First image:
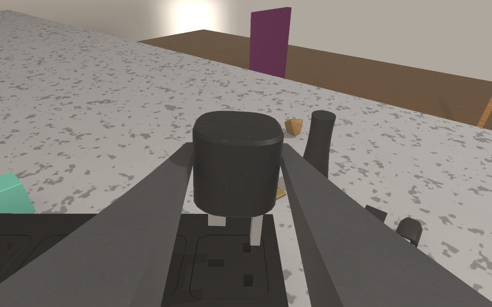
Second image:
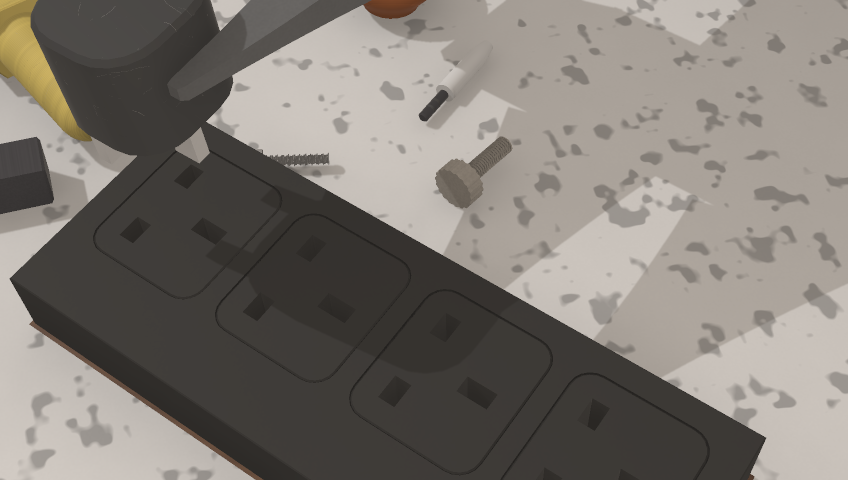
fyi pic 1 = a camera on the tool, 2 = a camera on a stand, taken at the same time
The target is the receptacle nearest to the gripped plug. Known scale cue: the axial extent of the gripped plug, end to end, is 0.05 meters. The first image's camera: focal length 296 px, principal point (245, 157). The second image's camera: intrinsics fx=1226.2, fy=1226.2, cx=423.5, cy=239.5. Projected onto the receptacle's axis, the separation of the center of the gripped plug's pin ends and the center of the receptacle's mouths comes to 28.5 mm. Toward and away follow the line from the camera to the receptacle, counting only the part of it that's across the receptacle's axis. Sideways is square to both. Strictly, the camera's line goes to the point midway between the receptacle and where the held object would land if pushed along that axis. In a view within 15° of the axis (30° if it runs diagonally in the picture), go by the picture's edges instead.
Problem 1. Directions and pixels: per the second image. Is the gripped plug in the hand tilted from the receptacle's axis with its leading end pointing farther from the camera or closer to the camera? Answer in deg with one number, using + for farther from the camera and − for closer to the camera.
-1

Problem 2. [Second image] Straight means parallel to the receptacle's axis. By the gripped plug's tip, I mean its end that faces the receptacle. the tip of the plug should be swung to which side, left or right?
left

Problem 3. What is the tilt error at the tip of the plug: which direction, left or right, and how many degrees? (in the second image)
Right, 2°

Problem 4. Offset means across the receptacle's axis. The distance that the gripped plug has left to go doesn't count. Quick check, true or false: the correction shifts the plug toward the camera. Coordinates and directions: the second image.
True
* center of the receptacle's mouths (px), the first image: (229, 263)
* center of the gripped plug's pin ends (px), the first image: (233, 224)
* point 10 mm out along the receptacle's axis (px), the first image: (229, 248)
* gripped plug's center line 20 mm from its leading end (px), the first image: (235, 187)
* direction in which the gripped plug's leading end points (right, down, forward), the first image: [-0.06, 0.90, 0.43]
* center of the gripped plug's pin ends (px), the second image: (171, 140)
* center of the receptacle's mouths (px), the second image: (188, 218)
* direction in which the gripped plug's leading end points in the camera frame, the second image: [0.08, 0.57, 0.82]
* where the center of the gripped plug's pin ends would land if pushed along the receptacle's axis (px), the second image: (192, 206)
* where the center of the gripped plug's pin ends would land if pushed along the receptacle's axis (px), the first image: (232, 268)
